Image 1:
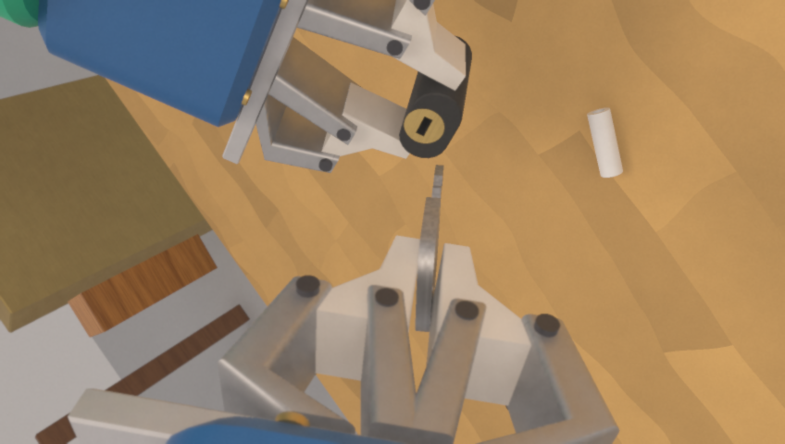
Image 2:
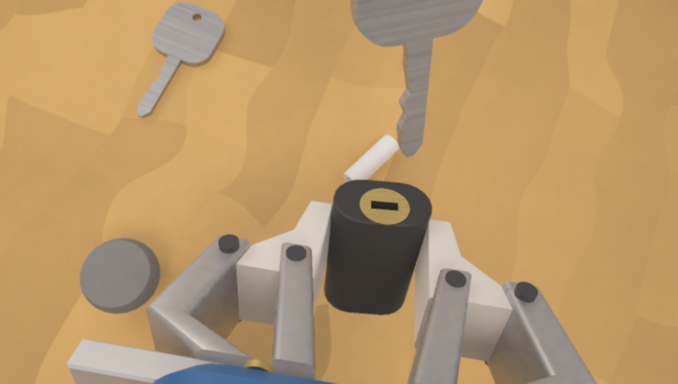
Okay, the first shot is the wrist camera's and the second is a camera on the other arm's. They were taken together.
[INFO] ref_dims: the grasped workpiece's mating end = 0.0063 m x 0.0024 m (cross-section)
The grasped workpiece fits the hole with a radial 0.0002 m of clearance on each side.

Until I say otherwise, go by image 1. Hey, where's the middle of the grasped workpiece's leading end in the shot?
(439, 167)
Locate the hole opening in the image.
(424, 126)
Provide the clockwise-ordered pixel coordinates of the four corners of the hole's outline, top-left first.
(424, 116), (432, 119), (423, 136), (415, 132)
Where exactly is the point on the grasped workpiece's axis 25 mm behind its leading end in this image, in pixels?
(433, 217)
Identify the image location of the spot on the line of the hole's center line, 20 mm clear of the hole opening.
(414, 166)
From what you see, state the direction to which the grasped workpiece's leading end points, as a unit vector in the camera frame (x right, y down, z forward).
[0.13, -0.60, 0.79]
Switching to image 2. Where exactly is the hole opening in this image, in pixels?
(384, 205)
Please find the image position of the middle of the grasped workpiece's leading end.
(407, 153)
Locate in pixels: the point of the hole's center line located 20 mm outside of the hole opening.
(398, 141)
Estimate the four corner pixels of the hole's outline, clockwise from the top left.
(370, 200), (398, 203), (398, 211), (371, 208)
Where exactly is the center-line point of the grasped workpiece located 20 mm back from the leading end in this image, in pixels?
(413, 81)
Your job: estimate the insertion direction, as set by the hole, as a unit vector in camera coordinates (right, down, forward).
[-0.08, 0.72, 0.69]
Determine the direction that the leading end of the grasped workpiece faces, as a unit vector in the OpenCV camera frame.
[0.04, 0.73, 0.68]
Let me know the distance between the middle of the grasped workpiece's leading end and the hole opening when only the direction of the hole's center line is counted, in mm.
9.9
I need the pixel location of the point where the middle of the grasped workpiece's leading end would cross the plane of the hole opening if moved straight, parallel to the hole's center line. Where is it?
(400, 183)
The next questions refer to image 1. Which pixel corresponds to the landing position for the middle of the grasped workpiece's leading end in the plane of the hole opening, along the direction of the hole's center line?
(443, 148)
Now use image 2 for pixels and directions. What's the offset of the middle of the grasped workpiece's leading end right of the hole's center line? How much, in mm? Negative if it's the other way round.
2.8
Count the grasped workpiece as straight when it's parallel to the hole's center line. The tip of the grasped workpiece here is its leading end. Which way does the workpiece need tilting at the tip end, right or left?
Left
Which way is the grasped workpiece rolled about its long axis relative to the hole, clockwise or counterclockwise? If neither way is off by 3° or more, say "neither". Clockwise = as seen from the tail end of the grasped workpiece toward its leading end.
counterclockwise
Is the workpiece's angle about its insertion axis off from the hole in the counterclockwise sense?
Yes.
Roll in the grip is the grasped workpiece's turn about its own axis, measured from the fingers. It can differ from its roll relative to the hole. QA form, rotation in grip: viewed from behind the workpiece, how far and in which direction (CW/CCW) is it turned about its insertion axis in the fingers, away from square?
5.8° CCW
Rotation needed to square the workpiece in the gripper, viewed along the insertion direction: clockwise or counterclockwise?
Clockwise
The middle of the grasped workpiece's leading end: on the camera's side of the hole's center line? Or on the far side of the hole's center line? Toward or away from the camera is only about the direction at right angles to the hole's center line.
far side
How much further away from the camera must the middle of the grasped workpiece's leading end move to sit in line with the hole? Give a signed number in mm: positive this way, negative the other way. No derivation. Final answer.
-9.4
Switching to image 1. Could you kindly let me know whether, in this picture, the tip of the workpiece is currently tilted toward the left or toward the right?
The tip is tilted toward the left.
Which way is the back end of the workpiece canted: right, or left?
It's canted right.
